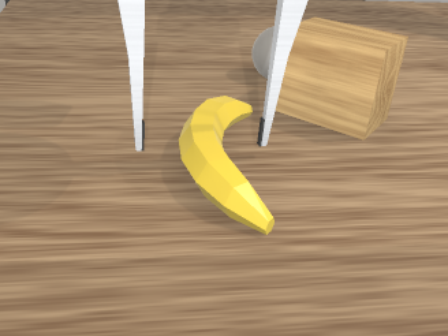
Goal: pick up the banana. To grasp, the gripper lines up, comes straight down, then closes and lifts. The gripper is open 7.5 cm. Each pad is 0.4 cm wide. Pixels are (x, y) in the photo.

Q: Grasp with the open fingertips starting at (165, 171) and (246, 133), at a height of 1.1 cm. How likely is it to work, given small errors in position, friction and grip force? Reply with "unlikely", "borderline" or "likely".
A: borderline
